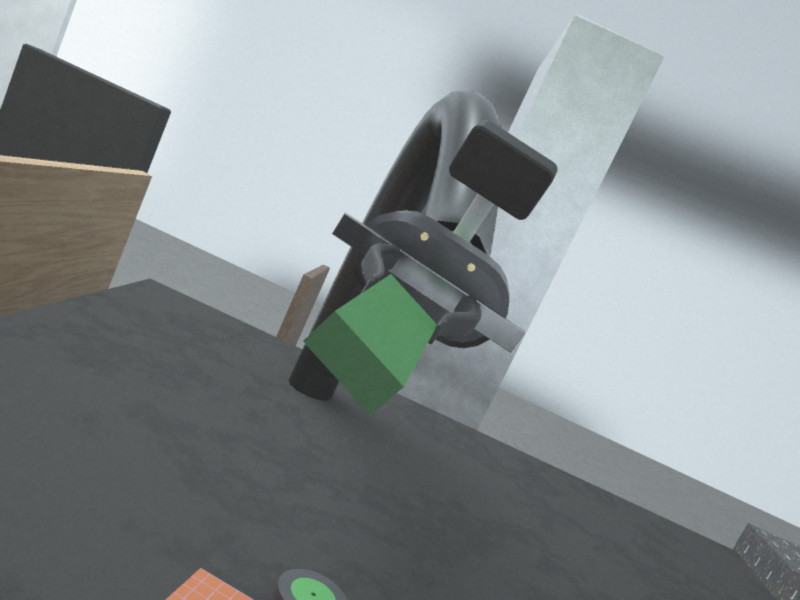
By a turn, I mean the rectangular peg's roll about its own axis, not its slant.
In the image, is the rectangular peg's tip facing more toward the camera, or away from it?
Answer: Toward

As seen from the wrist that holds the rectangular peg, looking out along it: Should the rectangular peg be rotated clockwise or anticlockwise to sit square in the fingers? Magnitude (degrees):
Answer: Clockwise, 14.3°

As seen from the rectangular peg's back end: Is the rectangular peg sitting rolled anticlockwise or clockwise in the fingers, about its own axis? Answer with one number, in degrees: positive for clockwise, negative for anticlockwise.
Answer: -14.3
